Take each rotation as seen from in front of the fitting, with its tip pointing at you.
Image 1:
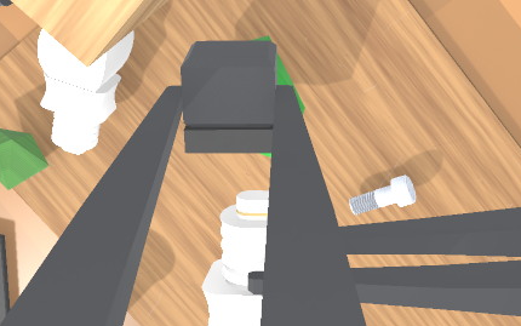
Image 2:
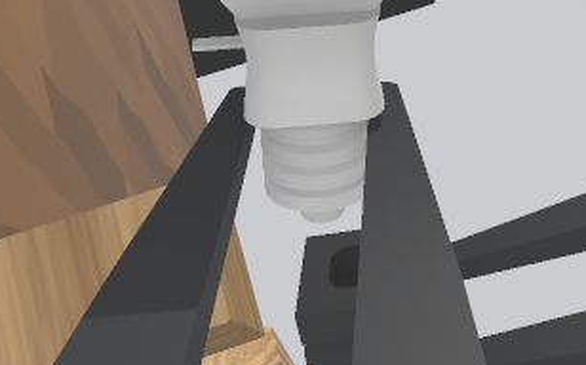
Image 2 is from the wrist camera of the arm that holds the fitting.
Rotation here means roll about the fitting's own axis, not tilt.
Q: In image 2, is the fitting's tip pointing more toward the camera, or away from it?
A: Away

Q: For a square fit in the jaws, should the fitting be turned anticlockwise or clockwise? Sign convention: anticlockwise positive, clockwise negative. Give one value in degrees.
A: 6
